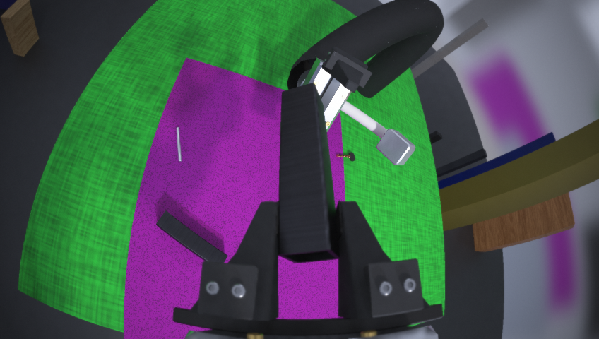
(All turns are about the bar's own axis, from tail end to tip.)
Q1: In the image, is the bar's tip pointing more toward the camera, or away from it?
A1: Away

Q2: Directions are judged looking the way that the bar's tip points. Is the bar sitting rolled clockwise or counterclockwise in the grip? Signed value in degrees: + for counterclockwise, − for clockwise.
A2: 19
